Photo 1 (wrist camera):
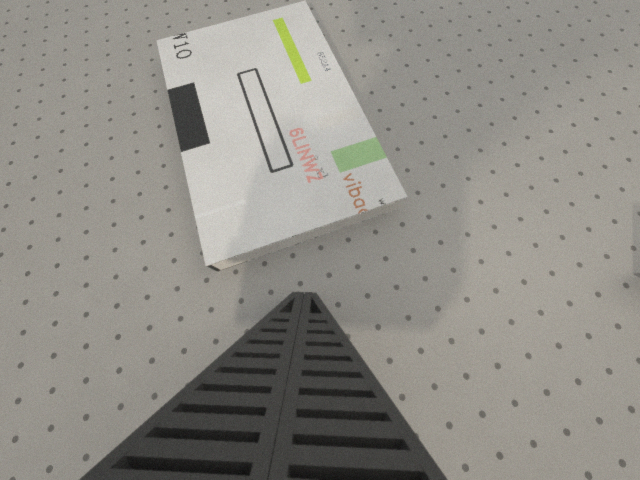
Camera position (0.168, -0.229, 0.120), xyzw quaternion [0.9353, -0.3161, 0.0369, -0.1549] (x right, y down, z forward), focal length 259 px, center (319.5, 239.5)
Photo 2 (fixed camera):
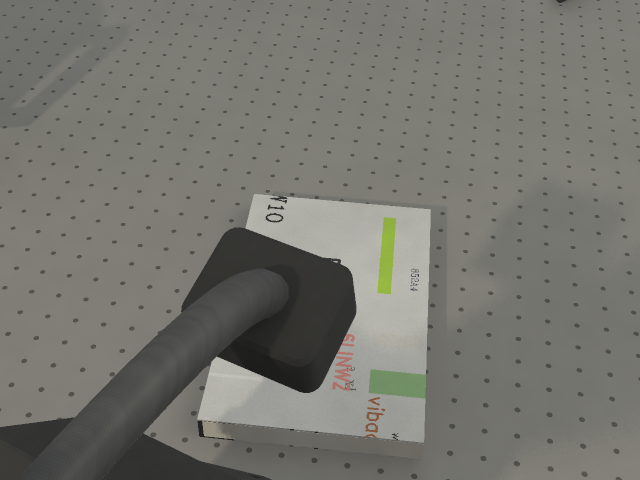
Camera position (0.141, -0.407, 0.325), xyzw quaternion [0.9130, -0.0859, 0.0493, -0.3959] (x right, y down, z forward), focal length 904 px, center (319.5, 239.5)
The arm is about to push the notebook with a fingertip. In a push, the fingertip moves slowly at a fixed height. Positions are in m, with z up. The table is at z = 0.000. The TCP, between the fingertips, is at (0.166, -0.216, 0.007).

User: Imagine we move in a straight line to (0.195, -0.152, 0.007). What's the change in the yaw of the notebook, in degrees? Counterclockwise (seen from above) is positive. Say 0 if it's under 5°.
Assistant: 0
